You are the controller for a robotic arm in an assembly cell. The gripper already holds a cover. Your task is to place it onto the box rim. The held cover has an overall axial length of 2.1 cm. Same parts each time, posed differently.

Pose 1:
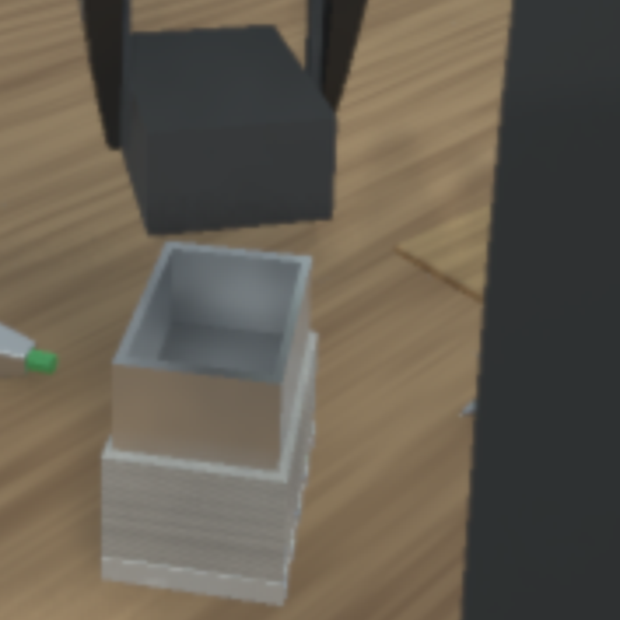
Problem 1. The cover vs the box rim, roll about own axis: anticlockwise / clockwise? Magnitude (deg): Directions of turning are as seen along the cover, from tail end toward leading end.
Anticlockwise, 22 degrees
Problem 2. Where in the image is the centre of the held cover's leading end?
(215,169)
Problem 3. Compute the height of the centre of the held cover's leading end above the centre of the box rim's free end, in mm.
18.0 mm

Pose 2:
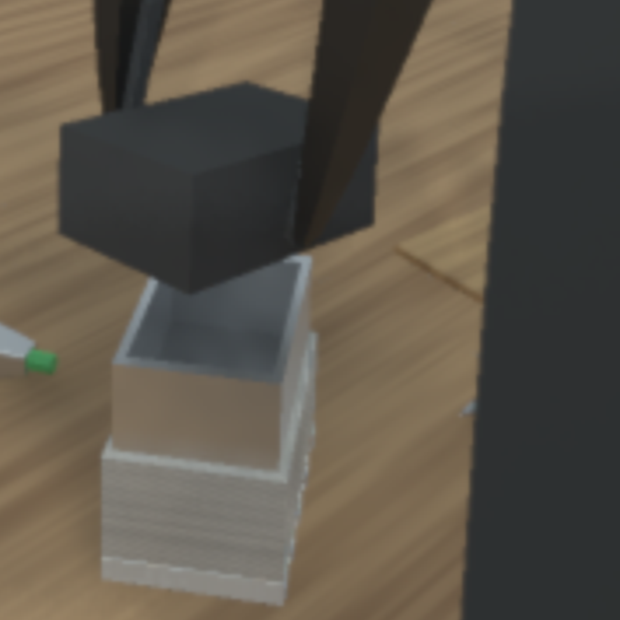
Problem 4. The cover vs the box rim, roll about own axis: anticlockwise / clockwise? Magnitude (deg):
Clockwise, 35 degrees
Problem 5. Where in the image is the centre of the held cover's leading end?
(218,230)
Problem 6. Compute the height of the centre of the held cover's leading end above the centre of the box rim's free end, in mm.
15.9 mm

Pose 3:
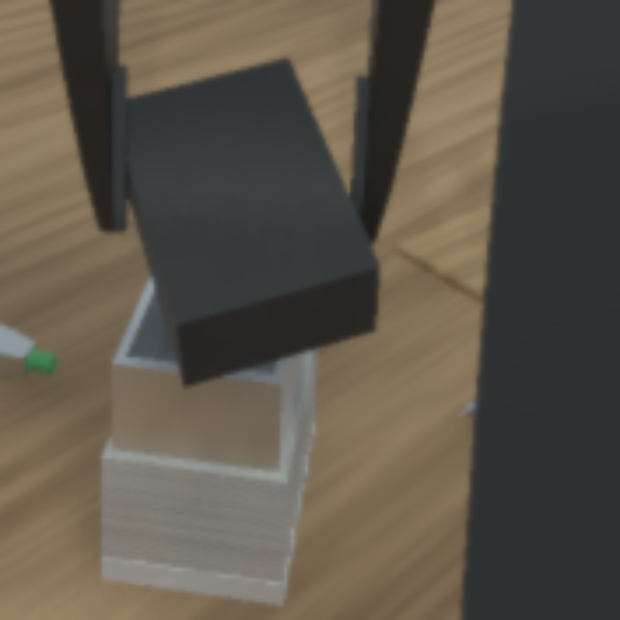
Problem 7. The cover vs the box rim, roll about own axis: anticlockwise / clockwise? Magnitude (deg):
Anticlockwise, 26 degrees
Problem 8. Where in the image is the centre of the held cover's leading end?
(241,247)
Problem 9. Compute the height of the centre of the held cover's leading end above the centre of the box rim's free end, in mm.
13.5 mm

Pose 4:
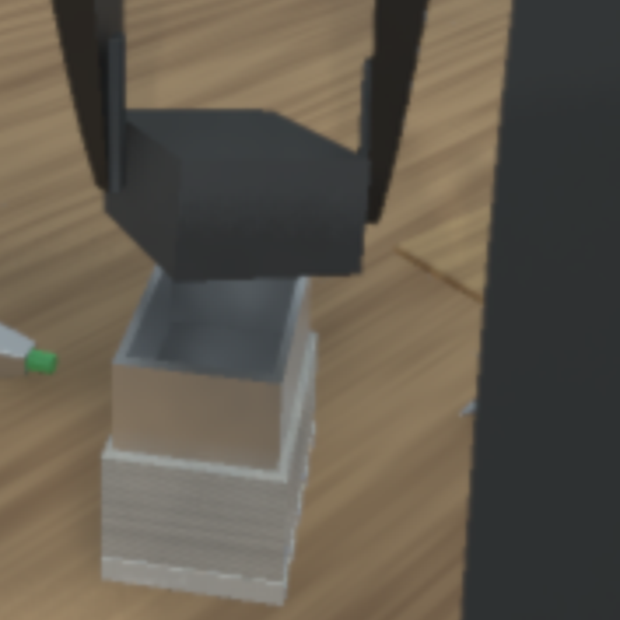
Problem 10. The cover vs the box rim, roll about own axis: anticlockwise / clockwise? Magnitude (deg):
Anticlockwise, 29 degrees
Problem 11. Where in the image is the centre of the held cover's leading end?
(223,241)
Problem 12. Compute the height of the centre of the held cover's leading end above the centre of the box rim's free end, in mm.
12.0 mm

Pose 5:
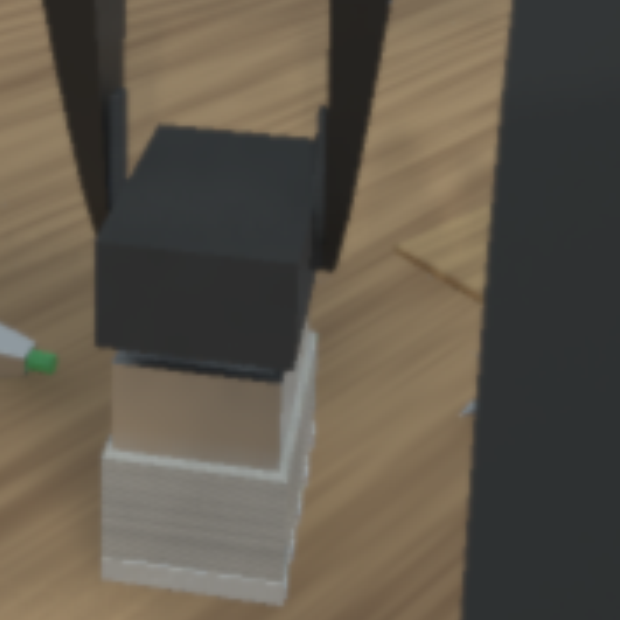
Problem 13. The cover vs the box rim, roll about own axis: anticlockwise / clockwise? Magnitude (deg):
0 degrees
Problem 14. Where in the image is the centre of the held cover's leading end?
(219,286)
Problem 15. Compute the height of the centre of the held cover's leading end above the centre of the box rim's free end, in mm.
4.3 mm

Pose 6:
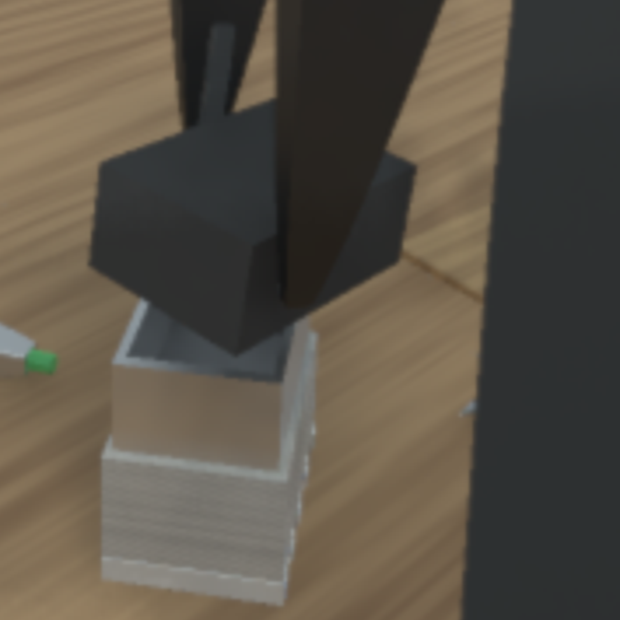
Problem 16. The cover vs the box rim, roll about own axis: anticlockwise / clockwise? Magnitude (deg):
Clockwise, 31 degrees
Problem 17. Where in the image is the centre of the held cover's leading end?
(248,265)
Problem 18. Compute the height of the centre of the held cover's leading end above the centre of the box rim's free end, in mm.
11.4 mm

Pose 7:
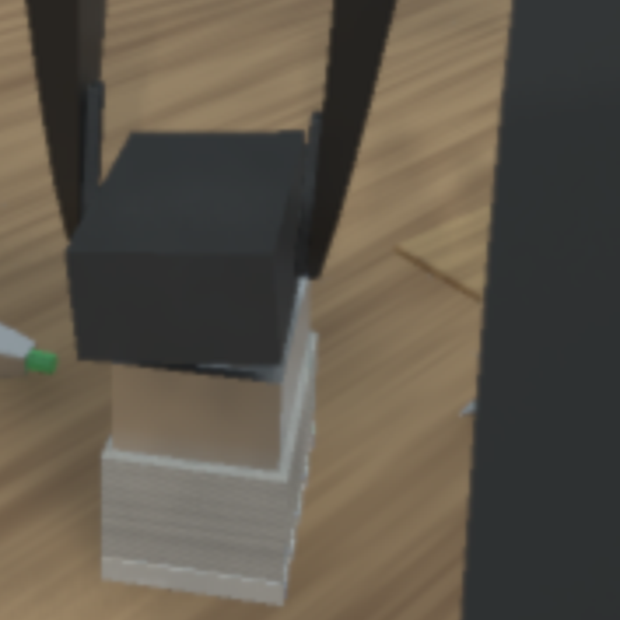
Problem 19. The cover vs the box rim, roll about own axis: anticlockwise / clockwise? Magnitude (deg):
Anticlockwise, 1 degree
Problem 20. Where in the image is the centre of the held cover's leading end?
(204,289)
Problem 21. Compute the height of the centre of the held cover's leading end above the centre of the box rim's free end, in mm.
6.8 mm

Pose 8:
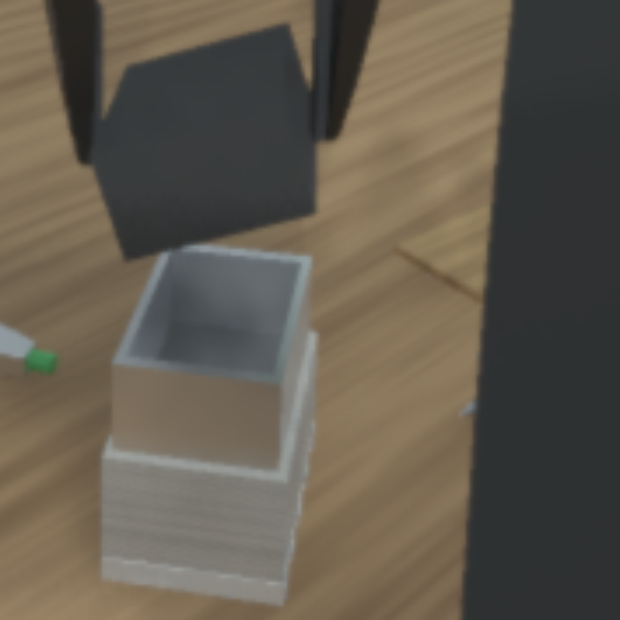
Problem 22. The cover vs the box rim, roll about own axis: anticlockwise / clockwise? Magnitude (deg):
Anticlockwise, 7 degrees
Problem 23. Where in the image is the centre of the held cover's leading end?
(228,183)
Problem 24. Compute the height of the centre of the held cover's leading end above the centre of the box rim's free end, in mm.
20.7 mm
